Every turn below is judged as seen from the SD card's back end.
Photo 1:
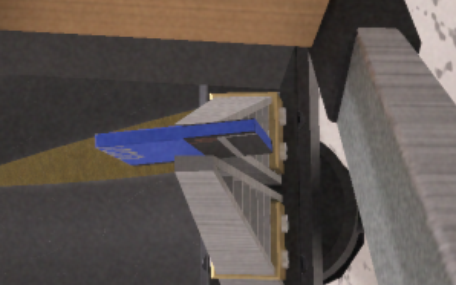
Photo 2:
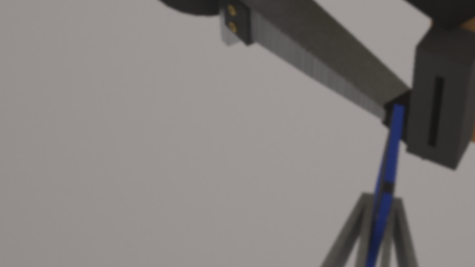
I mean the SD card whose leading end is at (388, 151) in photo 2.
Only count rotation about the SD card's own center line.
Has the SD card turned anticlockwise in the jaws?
no
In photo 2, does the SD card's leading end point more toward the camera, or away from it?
away
